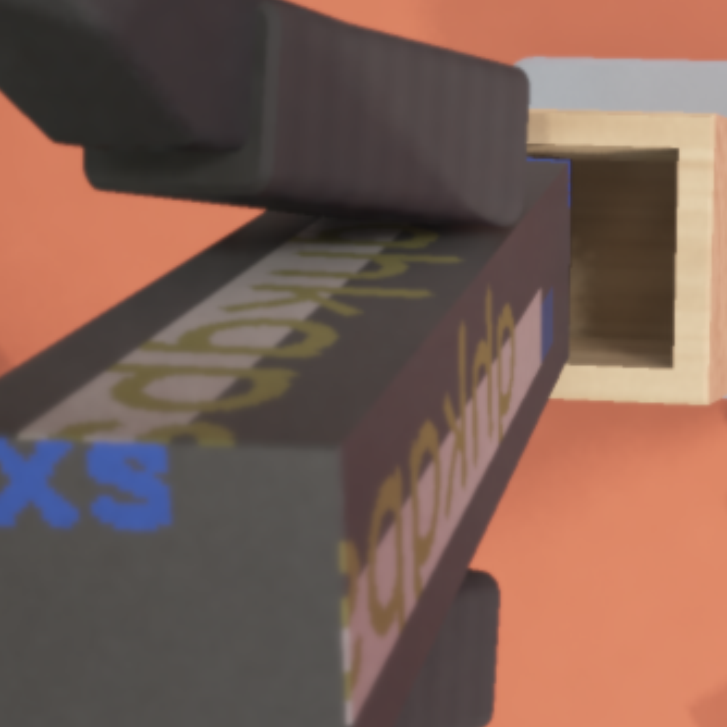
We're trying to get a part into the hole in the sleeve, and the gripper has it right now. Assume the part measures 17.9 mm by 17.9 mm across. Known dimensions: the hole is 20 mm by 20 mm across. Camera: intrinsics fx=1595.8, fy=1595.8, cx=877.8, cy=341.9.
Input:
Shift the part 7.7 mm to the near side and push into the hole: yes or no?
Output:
No. Tilt the part's back end 13° toward the top of the picture and 8° to the far side, pivoting on its tip. Then make that move, and slide it straight in.
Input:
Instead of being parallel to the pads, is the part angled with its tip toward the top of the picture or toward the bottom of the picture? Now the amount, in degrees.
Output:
Up, 15°
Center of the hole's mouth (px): (568, 255)
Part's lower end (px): (468, 254)
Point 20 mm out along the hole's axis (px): (494, 258)
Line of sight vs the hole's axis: 17°
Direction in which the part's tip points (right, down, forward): [-0.05, -0.28, 0.96]
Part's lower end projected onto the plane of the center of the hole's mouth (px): (485, 254)
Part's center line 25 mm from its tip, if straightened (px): (347, 259)
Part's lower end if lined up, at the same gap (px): (553, 255)
